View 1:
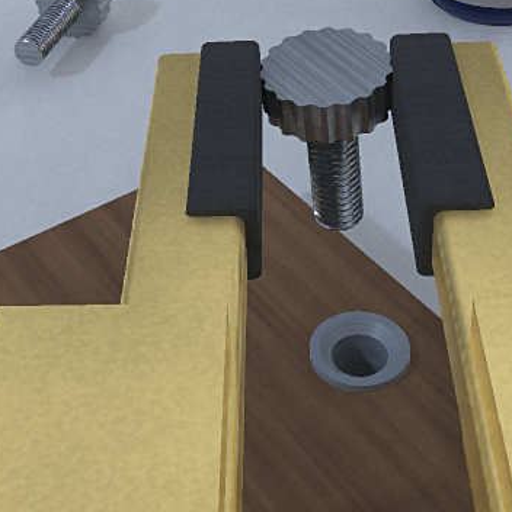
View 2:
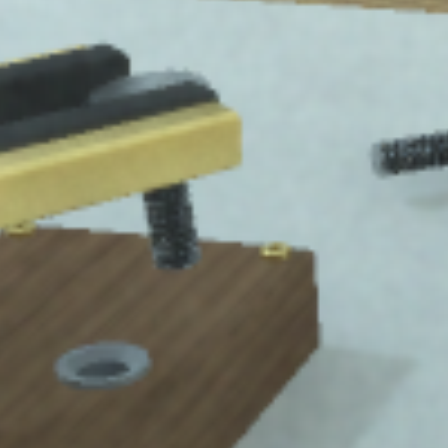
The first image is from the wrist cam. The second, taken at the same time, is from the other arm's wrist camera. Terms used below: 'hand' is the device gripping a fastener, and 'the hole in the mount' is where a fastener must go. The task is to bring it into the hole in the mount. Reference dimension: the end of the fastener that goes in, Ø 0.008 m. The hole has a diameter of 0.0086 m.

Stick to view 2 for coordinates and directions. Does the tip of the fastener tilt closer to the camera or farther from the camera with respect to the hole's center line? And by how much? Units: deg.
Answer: closer, 1°

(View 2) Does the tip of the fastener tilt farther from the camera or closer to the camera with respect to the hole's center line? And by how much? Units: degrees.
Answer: closer, 1°

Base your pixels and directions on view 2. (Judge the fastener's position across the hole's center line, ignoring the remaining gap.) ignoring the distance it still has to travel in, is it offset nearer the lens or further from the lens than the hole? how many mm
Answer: further from the lens, 10 mm

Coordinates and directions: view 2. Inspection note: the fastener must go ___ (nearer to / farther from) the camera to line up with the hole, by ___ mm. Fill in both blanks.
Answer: Nearer to, 10 mm
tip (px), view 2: [178, 262]
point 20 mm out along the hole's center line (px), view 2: [88, 247]
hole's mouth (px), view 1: [359, 347]

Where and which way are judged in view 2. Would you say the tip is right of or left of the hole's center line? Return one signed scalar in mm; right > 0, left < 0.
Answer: 14

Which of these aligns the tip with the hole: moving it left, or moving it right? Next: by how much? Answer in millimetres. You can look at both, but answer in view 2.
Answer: left, 14 mm
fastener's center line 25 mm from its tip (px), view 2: [152, 118]
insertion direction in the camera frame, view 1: [0.10, 0.82, 0.56]
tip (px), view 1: [338, 214]

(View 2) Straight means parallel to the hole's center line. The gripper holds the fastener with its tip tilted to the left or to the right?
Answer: The tip is tilted to the right.
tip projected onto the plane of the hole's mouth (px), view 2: [184, 329]
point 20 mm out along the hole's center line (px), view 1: [358, 249]
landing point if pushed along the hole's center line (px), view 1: [340, 270]
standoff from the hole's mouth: 12 mm
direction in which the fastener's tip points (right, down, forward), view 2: [0.13, 0.89, 0.44]
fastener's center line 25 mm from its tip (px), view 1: [327, 91]
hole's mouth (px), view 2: [102, 362]

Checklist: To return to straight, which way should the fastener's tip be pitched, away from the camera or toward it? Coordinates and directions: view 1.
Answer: The tip should be pitched 4° toward the camera.

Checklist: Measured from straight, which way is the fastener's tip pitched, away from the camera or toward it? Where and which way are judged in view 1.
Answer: The tip is pitched 4° away from the camera.
